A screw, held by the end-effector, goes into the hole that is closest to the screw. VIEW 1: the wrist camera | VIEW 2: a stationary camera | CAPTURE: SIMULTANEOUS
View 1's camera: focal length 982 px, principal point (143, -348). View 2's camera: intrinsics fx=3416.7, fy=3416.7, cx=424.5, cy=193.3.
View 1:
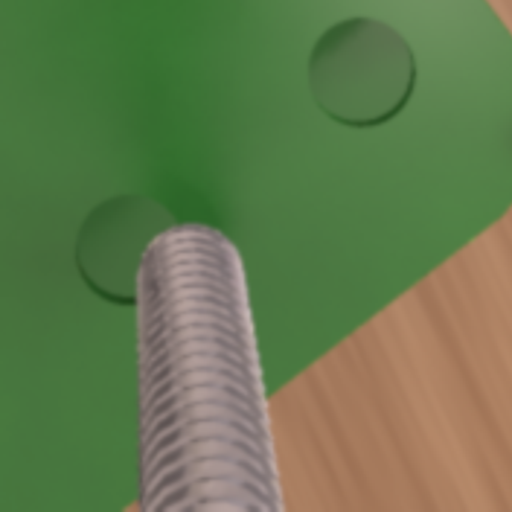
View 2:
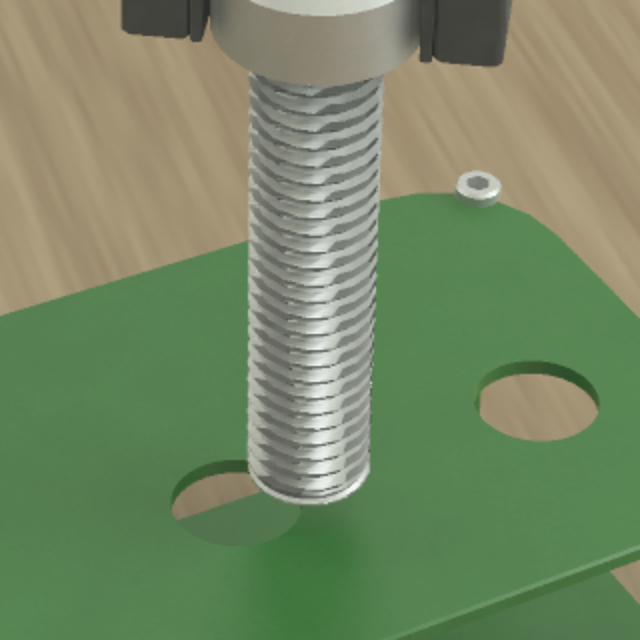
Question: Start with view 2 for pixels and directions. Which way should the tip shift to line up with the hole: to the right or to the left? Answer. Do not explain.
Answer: Left
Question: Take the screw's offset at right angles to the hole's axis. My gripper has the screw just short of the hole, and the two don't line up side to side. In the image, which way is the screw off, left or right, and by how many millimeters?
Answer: Right, 9 mm
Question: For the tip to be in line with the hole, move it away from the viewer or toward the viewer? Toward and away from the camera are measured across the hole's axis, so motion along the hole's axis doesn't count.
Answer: Away
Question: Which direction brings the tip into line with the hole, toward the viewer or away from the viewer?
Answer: Away
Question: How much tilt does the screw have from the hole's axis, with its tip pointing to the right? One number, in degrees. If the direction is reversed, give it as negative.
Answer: 0
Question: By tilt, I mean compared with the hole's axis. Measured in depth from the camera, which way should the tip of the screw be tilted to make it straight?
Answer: Toward the camera
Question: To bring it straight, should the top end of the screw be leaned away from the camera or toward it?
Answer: Lean it 2 degrees away from the camera.
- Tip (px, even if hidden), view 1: (190, 273)
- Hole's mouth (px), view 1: (129, 249)
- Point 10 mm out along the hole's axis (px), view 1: (129, 289)
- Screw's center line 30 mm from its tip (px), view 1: (204, 435)
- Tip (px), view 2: (308, 467)
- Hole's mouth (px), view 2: (236, 502)
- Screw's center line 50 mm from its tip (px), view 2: (314, 155)
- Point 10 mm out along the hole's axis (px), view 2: (237, 442)
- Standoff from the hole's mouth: 7 mm
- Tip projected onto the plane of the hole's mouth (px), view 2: (307, 508)
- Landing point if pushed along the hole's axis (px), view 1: (188, 247)
